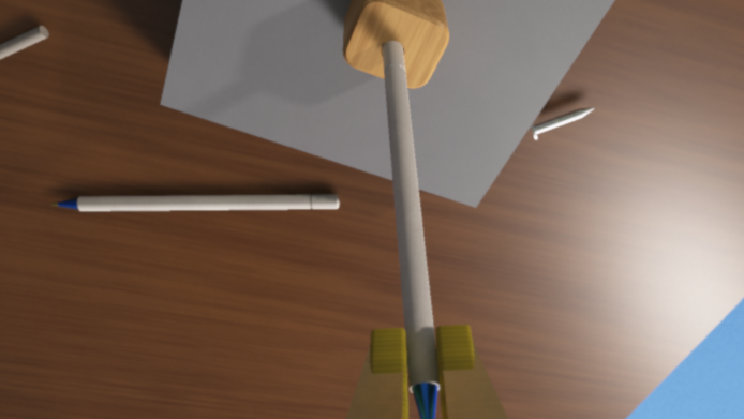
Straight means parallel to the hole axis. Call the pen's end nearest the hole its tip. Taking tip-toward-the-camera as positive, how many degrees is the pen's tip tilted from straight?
9 degrees
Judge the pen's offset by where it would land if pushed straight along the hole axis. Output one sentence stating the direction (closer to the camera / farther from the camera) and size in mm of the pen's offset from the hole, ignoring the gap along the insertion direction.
The pen is 2 mm closer to the camera.
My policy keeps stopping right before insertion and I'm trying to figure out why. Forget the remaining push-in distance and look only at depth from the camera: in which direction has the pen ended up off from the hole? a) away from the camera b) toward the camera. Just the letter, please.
b
